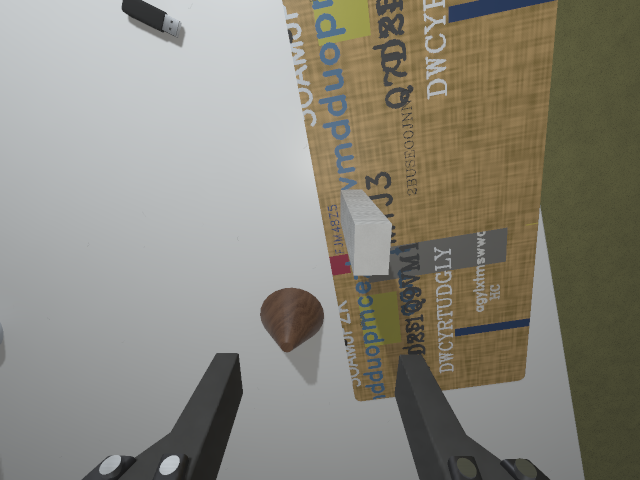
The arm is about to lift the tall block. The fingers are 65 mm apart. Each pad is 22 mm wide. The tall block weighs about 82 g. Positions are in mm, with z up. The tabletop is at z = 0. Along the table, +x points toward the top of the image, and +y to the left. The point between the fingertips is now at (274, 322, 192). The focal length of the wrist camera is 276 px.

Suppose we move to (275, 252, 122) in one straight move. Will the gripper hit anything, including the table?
No.
